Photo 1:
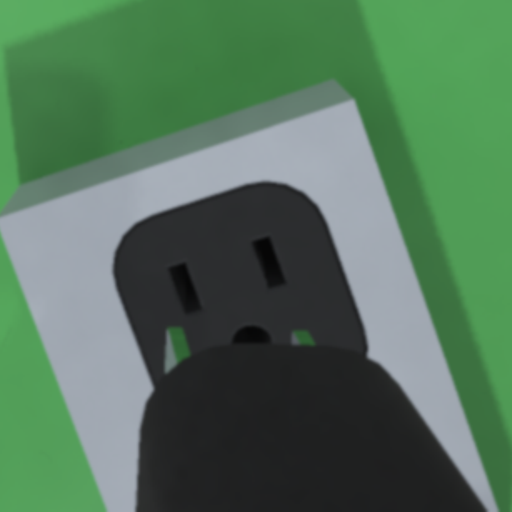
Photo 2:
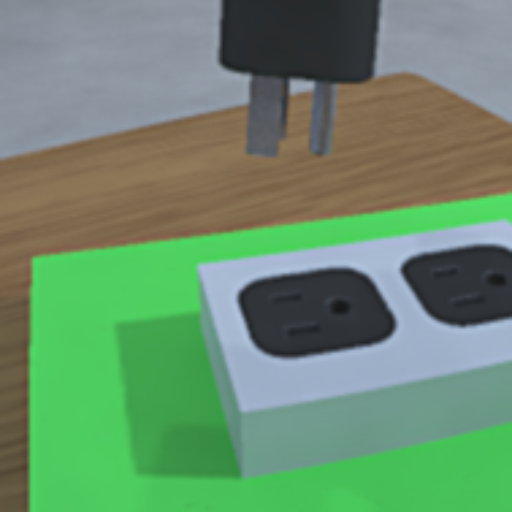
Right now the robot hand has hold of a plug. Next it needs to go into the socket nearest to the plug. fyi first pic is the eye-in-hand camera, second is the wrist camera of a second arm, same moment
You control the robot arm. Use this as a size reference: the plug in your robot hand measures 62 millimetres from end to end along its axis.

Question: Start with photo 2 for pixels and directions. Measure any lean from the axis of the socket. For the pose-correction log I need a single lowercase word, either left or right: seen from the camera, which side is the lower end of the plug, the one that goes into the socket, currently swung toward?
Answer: left
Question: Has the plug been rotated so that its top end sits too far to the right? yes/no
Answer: yes
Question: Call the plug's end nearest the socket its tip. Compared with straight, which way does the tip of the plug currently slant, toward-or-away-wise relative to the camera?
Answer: Toward the camera
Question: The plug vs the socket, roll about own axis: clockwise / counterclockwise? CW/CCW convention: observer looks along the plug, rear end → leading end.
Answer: Clockwise
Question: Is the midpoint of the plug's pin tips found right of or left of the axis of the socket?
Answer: Left
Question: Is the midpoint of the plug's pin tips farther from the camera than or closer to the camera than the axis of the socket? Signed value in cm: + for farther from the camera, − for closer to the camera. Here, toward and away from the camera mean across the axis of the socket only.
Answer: -0.23
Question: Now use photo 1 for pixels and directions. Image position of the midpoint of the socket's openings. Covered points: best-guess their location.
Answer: (238, 308)
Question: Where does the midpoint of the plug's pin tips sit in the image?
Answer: (231, 402)
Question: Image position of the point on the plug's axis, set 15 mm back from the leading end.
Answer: (262, 490)
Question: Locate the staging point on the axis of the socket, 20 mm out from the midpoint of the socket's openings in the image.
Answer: (245, 366)
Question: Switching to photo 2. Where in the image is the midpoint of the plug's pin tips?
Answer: (291, 149)
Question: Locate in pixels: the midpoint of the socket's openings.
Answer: (315, 309)
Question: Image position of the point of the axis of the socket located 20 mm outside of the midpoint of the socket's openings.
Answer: (318, 236)
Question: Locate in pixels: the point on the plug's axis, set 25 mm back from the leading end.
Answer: (300, 27)
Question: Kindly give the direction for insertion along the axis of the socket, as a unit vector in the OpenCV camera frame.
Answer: [0.06, 0.88, 0.48]
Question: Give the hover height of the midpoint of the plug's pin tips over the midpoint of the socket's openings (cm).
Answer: 4.23 cm
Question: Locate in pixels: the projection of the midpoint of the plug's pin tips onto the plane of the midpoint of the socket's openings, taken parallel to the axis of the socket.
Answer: (289, 314)
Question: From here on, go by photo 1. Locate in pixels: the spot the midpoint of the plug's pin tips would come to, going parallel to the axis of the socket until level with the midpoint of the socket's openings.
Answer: (220, 268)
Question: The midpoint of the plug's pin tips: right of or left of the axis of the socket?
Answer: Left
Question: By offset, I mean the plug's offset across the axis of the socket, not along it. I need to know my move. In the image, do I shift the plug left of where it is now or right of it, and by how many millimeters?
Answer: Right of it, 2.0 mm
